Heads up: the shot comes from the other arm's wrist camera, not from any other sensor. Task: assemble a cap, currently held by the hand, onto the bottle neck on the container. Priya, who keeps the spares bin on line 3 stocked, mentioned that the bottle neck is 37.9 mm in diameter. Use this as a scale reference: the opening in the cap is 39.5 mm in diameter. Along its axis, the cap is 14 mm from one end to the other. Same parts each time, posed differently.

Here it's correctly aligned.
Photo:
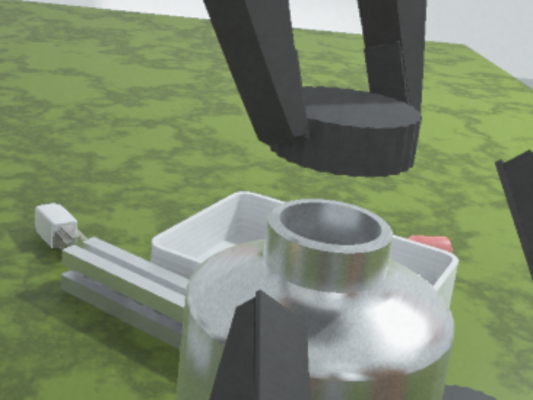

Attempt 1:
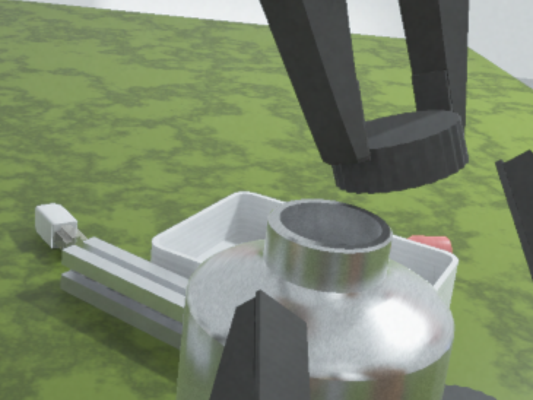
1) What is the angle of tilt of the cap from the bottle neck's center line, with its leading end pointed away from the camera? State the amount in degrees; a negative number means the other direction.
-2

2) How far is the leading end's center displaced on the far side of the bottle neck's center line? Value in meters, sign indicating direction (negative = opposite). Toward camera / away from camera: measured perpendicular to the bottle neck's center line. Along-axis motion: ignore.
0.0238
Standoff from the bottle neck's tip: 0.0120 m

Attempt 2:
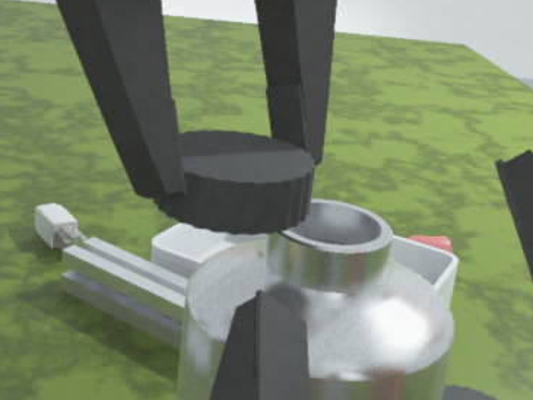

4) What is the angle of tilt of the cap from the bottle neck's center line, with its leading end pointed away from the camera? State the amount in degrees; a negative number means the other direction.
0

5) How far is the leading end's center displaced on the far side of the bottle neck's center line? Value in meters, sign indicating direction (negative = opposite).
-0.0192
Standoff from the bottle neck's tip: 0.0104 m

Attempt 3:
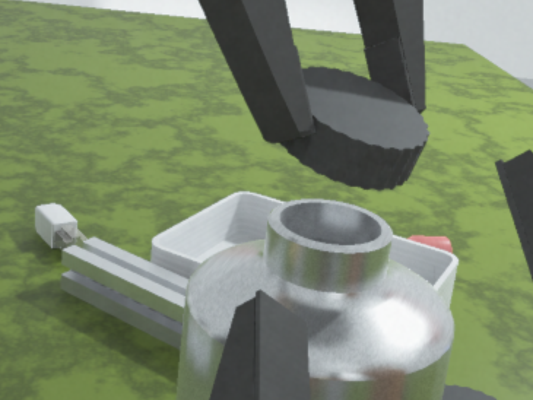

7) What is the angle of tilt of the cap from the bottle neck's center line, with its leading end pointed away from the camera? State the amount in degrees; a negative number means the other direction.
11

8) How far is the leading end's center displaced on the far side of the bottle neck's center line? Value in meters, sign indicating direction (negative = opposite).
-0.0001
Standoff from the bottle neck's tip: 0.0248 m

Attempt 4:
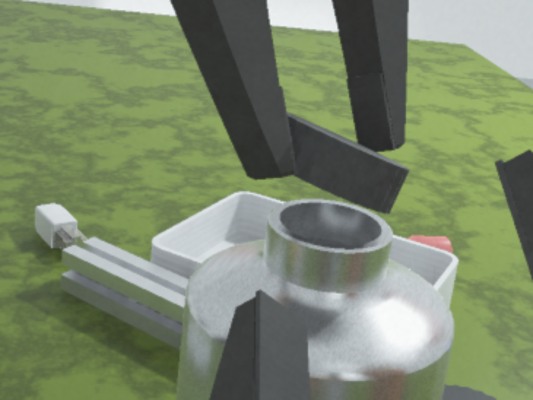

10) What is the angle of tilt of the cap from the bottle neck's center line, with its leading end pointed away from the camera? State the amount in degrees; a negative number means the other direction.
-15

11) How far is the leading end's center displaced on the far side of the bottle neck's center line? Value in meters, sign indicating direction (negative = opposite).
-0.0020
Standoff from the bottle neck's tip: 0.0133 m
